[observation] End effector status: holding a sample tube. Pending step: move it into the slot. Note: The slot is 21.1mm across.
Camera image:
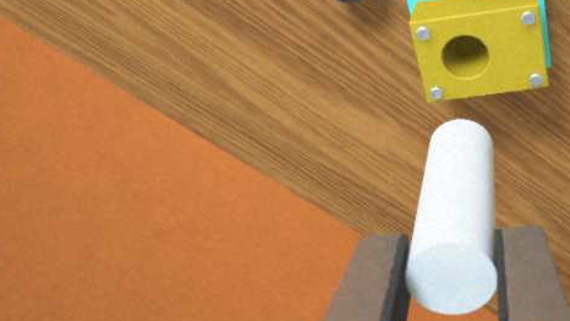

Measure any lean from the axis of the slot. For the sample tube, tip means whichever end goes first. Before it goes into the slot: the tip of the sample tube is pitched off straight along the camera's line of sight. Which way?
Away from the lens
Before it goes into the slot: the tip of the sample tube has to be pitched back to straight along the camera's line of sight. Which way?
Toward the lens
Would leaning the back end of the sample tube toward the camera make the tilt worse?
Yes
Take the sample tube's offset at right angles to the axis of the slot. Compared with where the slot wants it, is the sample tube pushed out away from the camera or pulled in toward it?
Pulled in
